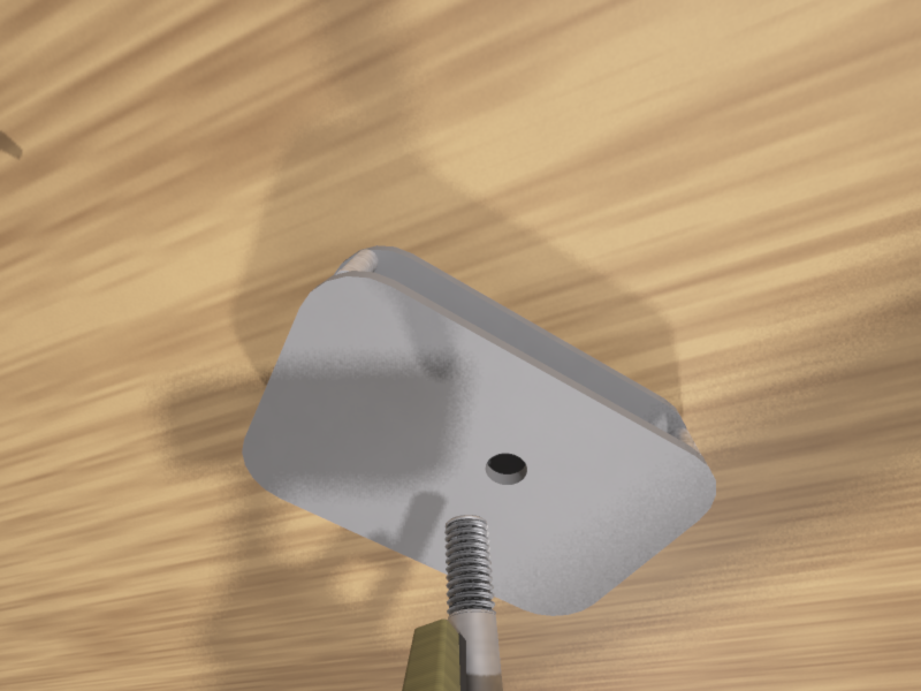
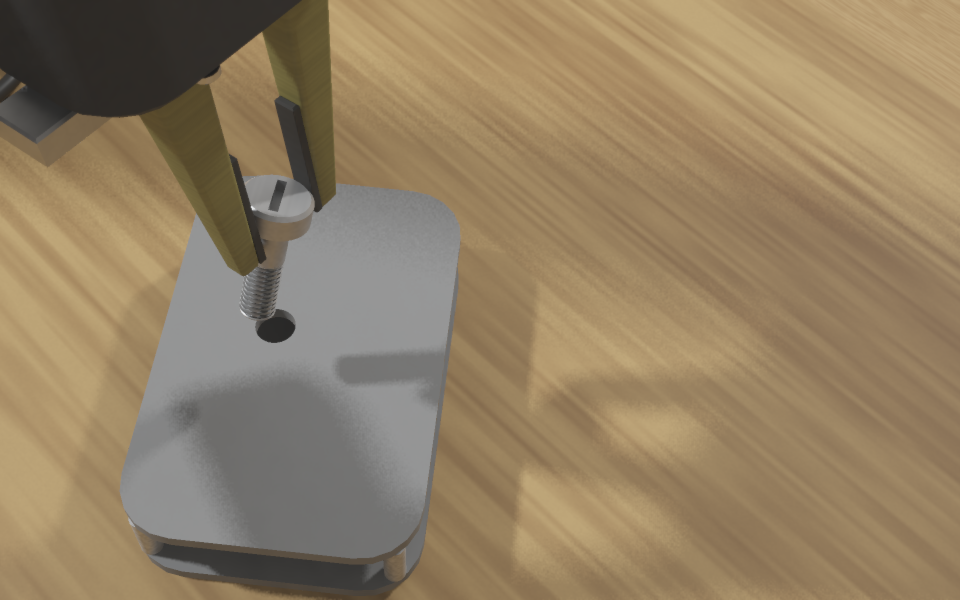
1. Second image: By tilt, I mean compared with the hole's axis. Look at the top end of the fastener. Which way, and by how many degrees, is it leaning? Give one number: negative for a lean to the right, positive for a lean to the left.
-15°
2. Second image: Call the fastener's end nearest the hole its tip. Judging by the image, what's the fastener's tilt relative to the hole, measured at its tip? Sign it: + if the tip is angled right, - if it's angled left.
-15°
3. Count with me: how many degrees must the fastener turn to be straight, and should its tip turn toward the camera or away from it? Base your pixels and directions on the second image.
11 degrees, away from the camera.
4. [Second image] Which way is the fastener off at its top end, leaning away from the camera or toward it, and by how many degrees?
Away from the camera, 11°
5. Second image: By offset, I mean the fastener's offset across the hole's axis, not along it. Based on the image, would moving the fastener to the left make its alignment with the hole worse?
Yes
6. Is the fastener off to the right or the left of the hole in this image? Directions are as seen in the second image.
The left
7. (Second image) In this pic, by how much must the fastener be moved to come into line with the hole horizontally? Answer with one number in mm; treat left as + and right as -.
-3.4 mm
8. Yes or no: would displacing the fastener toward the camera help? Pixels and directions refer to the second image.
No
